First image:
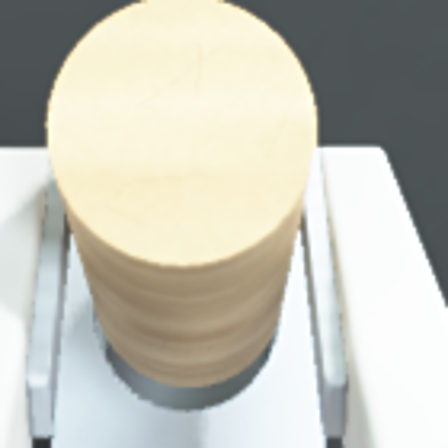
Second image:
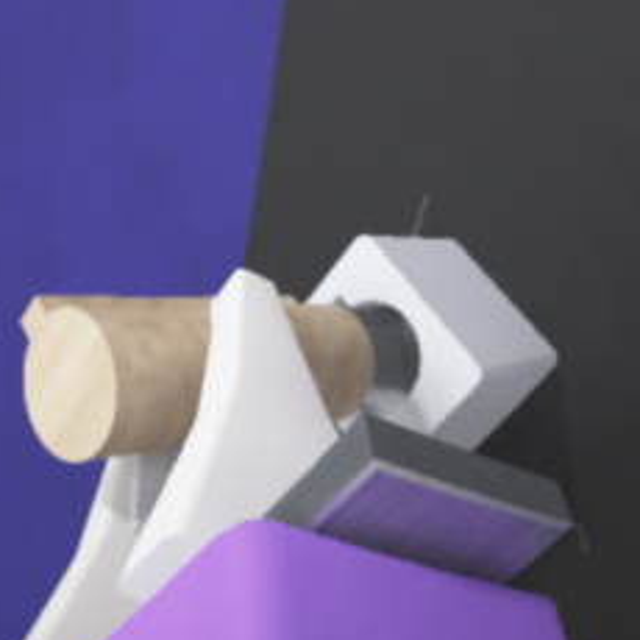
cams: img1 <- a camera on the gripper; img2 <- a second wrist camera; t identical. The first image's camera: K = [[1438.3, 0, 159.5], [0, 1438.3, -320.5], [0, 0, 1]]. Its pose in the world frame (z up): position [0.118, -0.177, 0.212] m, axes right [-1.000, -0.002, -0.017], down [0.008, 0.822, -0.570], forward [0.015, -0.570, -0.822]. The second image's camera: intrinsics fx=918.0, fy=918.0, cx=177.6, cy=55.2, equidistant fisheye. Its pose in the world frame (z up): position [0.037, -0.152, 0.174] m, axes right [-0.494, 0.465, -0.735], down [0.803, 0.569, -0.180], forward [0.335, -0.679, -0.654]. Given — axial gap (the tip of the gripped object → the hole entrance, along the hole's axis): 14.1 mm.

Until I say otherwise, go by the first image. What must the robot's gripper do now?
It's lined up and straight, so slide it straight in.
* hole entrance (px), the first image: [187, 308]
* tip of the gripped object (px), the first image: [188, 281]
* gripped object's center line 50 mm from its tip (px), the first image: [182, 139]
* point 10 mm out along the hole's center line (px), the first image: [187, 289]
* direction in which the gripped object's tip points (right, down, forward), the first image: [0.03, 0.57, 0.82]
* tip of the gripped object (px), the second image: [325, 362]
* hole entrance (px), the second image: [371, 357]
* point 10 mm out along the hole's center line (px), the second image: [338, 361]
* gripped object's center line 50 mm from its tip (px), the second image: [91, 383]
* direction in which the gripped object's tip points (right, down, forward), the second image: [0.74, 0.17, 0.65]
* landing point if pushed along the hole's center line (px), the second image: [372, 357]
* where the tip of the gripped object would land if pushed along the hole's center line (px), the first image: [188, 308]
